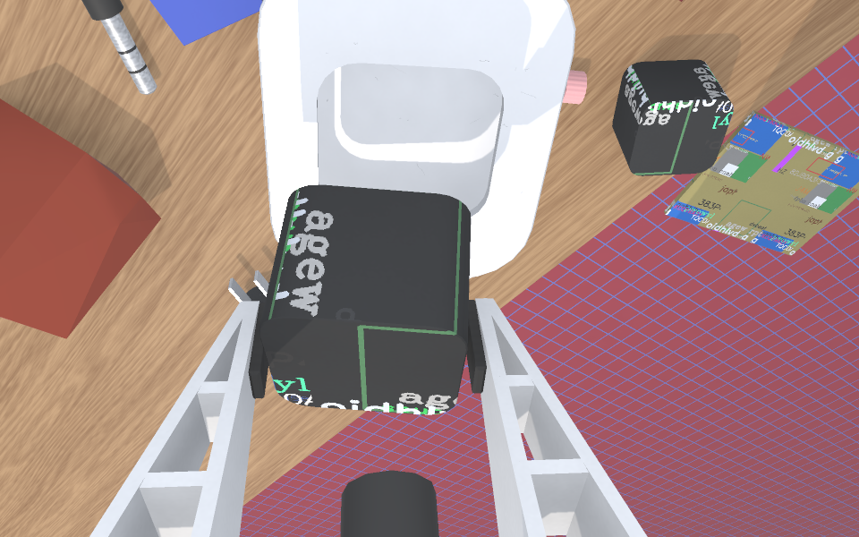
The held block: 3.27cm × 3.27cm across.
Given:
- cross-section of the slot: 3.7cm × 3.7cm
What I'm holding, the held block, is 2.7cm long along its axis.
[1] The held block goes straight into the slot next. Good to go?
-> Not yet. Tilt the held block's tail end 7 degrees right and 14 degrees toward the camera, pivoting on its leading end. Twist it 2 degrees clockwise, as seen from its tail end. Move the held block 7 mm right and 7 mm toward the camera. Then push it straight in.
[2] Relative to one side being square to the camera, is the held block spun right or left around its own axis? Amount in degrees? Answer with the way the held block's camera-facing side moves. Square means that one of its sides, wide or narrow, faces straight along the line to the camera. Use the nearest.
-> Left, 4 degrees
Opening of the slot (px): (408, 150)
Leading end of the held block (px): (379, 245)
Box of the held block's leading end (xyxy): [283, 180, 474, 298]
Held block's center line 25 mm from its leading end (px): (365, 363)
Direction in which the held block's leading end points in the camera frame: [0.05, -0.82, 0.57]
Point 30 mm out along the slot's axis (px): (416, 241)
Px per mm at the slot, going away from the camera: 4.2
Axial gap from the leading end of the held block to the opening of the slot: 21 mm
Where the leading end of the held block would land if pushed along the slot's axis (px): (378, 182)
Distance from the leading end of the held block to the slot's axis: 10 mm
